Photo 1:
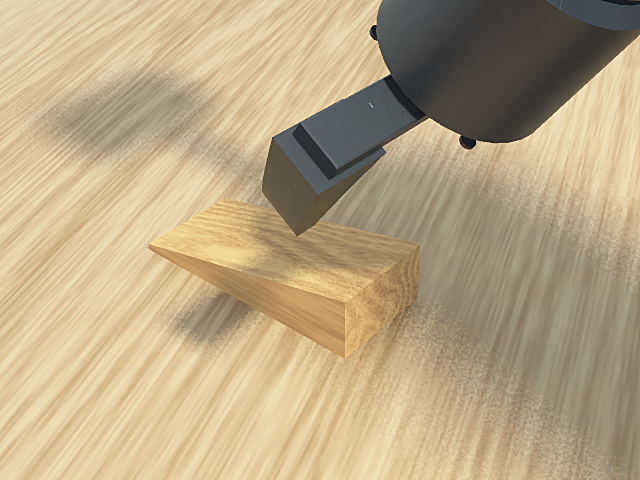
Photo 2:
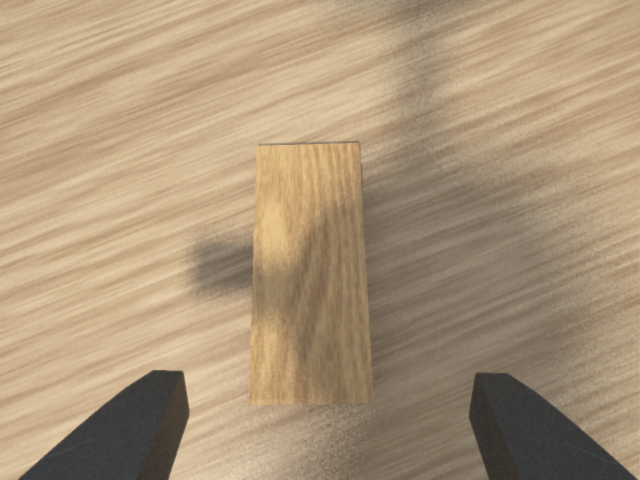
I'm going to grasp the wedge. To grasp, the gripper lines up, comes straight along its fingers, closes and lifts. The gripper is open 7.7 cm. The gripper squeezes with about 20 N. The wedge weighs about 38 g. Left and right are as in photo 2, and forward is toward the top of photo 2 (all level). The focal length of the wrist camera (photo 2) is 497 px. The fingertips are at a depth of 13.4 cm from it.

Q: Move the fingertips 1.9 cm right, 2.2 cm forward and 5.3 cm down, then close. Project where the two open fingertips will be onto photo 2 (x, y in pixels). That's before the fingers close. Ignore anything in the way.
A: (277, 314) and (478, 315)

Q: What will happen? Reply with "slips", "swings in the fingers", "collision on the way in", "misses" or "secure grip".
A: collision on the way in
